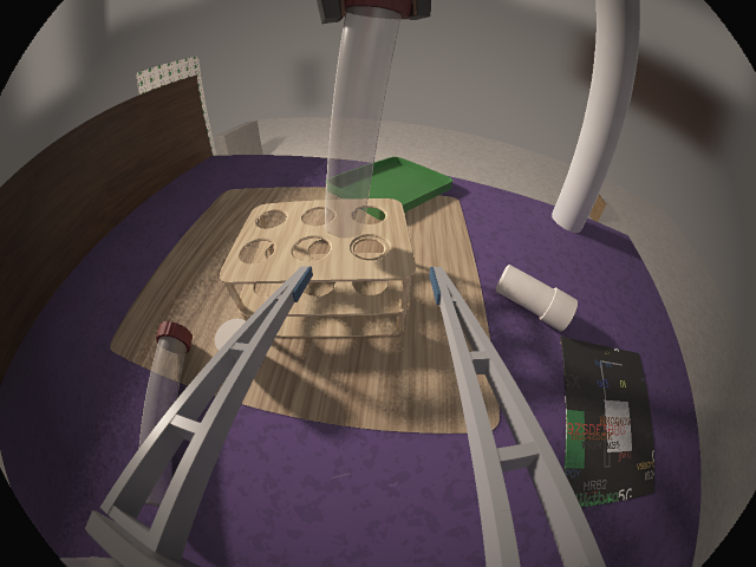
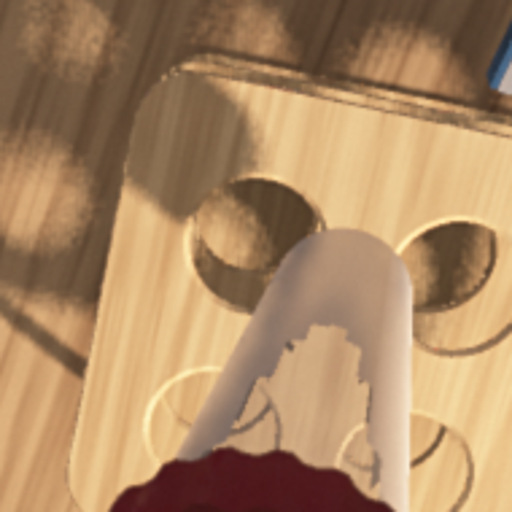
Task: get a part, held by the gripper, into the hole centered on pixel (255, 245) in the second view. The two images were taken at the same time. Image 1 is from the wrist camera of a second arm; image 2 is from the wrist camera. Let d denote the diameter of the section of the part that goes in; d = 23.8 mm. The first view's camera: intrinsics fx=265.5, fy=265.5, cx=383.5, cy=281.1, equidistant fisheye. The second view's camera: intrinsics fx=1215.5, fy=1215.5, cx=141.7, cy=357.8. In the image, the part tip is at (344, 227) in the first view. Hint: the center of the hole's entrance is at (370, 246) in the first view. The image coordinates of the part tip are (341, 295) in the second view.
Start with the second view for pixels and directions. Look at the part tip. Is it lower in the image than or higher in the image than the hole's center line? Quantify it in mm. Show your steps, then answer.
Tip at (341, 295), hole at (255, 245)
Gap along the axis ≈ 13.1 mm
Pushed straight in, it lands at (336, 278)
Its miss has a component of 31.5 px down in the image
Scale that way ≈ 5.37 px/mm
Offset = 31.5 / 5.37 = 5.9 mm
=> lower, 5.9 mm
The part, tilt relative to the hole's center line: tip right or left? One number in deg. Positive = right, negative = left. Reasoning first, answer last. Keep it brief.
Tip at (341, 295)
50 mm back along its center line: (319, 376)
If it were straight, that would be at (368, 385)
The difference has a component of 48.4 px left
At about 7.56 px/mm, that's 48.4 / 7.56 = 6.4 mm
Its back end leans asin(6.4 / 50) = 7° that way, so its tip points right
=> 7
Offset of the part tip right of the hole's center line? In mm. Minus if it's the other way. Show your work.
Tip at (341, 295), hole at (255, 245)
Gap along the axis ≈ 13.1 mm
Pushed straight in, it lands at (336, 278)
Its miss has a component of 82.6 px right
Scale that way ≈ 5.51 px/mm
Offset = 82.6 / 5.51 = 15.0 mm
=> 15.0
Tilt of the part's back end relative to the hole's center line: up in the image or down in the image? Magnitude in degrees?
up, 1 deg
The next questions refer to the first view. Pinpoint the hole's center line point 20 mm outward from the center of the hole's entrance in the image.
(370, 219)
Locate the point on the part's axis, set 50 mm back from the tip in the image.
(352, 147)
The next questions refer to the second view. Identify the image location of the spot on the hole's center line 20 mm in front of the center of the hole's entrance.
(255, 269)
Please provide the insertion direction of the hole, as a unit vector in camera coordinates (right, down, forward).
[0.09, -0.29, 0.95]
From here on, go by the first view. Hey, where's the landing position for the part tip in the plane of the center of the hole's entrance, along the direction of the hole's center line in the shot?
(345, 244)
